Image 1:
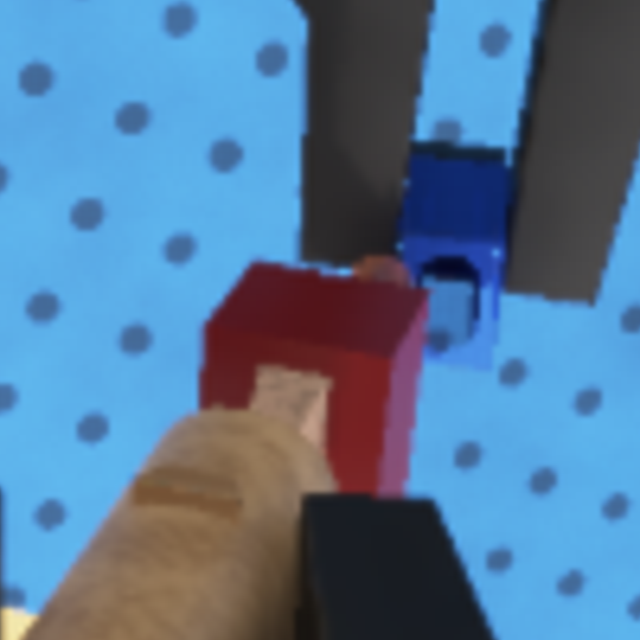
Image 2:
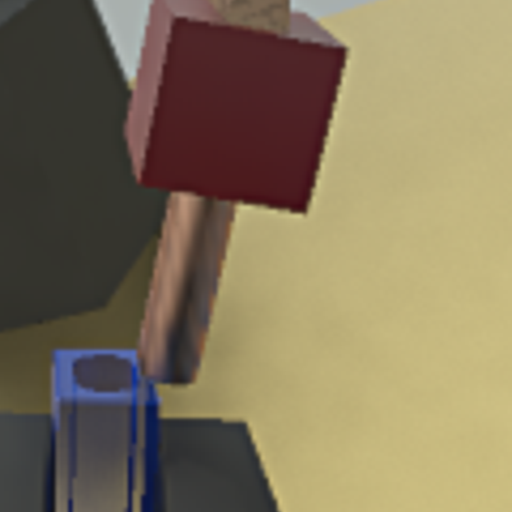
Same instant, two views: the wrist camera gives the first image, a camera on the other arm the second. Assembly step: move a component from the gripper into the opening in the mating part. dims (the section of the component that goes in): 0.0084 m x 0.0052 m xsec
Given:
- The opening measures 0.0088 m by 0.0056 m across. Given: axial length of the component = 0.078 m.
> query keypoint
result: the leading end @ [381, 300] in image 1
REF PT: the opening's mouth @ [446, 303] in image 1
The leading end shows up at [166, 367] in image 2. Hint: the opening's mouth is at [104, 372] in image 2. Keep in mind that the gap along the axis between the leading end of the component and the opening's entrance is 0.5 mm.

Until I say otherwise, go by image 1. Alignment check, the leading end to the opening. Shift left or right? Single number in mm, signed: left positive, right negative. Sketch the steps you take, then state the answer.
Leading end at [381, 300], opening at [446, 303]
Gap along the axis ≈ 0.5 mm
Pushed straight in, it lands at [381, 297]
Its miss has a component of 65.1 px left
Scale that way ≈ 12.01 px/mm
Offset = 65.1 / 12.01 = 5.4 mm
Answer: -5.4
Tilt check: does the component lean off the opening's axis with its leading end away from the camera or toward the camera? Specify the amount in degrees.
0°
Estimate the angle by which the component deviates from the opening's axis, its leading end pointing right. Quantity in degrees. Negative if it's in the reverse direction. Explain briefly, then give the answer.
Leading end at [381, 300]
50 mm back along its center line: [211, 589]
If it were straight, that would be at [335, 610]
The difference has a component of 126.0 px left
At about 15.96 px/mm, that's 126.0 / 15.96 = 7.9 mm
Its back end leans asin(7.9 / 50) = 9° that way, so its leading end points right
Answer: 9
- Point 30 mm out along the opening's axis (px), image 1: [433, 467]
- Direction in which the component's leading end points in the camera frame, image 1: [0.28, -0.40, 0.87]
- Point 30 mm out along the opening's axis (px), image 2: [116, 29]
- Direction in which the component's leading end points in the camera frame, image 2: [-0.19, 0.92, 0.35]
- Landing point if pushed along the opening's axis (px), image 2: [165, 373]
